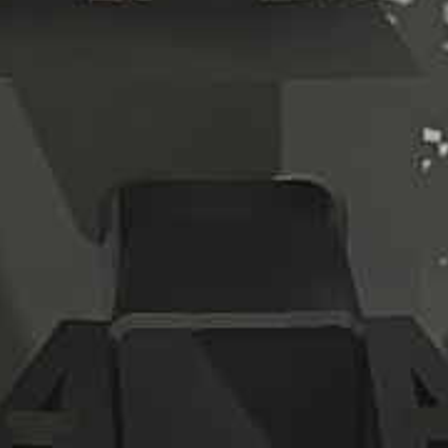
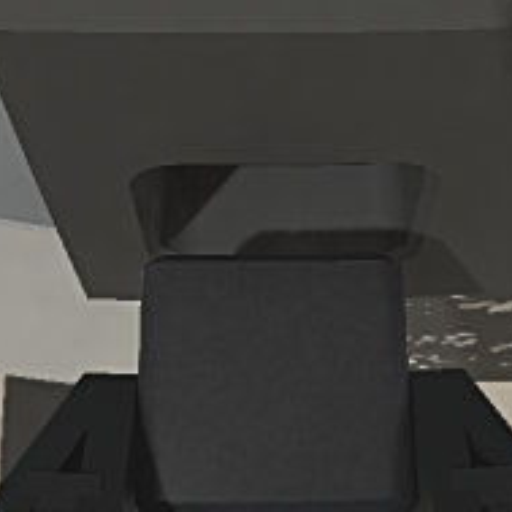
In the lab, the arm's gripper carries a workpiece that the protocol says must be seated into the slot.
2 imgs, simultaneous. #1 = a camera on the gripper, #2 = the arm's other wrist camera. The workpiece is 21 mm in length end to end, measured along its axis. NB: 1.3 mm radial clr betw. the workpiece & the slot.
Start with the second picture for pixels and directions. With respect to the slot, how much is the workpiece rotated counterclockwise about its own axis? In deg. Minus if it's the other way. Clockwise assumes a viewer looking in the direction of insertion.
0

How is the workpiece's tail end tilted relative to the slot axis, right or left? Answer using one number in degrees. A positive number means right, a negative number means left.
0
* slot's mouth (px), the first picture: (224, 286)
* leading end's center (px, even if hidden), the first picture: (236, 311)
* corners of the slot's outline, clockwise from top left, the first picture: (107, 183), (337, 182), (335, 376), (118, 378)
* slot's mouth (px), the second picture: (284, 222)
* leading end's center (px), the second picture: (272, 292)
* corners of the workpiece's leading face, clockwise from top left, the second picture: (151, 254), (392, 252), (375, 320), (170, 322)
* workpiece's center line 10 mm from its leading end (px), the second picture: (274, 405)
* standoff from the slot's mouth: 6 mm
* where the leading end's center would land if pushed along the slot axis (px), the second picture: (271, 224)
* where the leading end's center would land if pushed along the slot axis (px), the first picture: (235, 283)

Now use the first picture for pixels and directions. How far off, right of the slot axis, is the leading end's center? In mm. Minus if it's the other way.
1

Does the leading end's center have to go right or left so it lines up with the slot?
left
